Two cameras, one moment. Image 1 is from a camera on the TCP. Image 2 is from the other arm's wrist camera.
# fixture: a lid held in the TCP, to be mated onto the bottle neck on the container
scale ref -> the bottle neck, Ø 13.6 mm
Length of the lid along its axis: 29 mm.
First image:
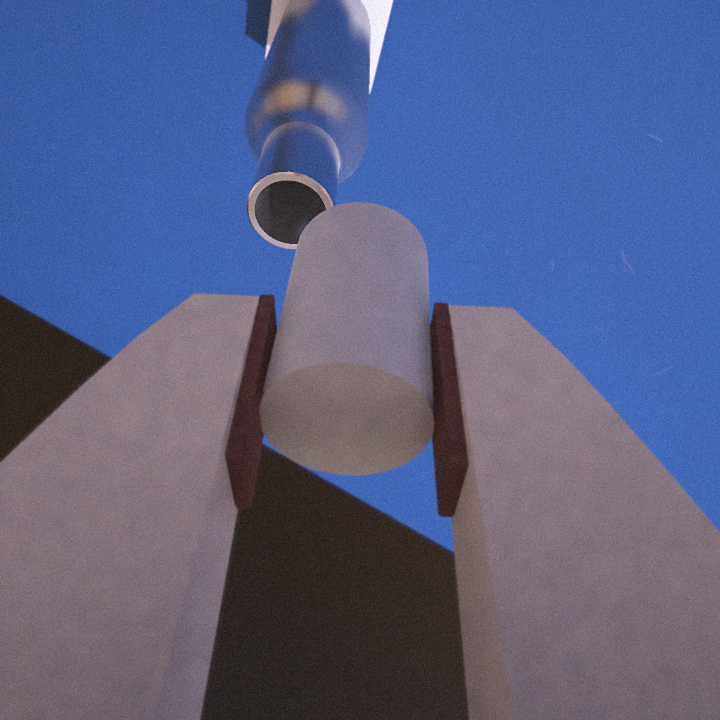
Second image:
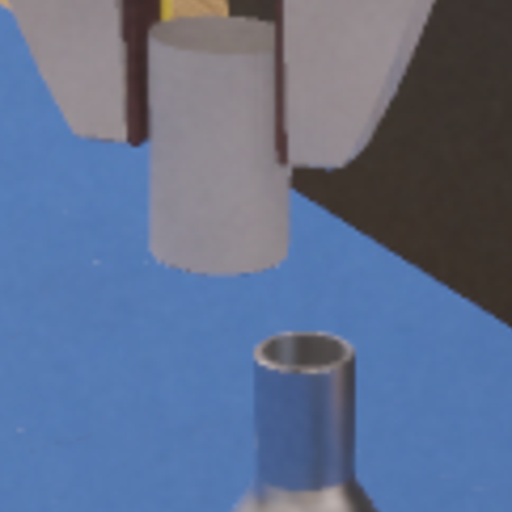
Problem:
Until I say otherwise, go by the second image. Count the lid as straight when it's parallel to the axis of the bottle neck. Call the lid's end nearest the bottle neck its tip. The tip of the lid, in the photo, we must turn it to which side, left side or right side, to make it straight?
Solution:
right
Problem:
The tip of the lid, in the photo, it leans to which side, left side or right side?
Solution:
left
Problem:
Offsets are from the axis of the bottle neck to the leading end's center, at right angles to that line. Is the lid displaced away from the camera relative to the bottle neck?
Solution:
Yes
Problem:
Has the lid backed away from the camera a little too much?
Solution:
Yes
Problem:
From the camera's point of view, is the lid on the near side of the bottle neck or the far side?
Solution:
The far side.
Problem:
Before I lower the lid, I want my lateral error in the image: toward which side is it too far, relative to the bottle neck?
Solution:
The left.
